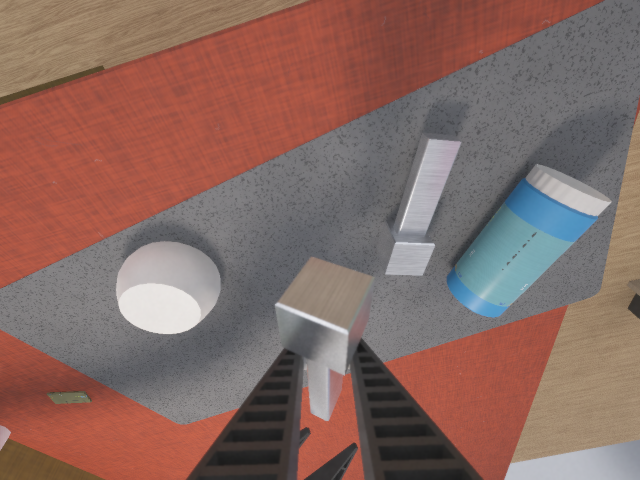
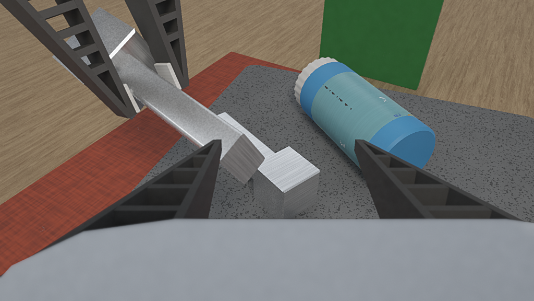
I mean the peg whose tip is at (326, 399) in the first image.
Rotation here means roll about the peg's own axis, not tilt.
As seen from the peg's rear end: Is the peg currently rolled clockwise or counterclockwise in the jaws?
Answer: clockwise
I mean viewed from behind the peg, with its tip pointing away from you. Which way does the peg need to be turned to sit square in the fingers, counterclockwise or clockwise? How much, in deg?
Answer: counterclockwise, 27°
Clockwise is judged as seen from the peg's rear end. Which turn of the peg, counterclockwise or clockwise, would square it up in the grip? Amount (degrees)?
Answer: counterclockwise, 27°
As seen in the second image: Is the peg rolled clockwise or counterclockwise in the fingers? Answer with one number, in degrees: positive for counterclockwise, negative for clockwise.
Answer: 27
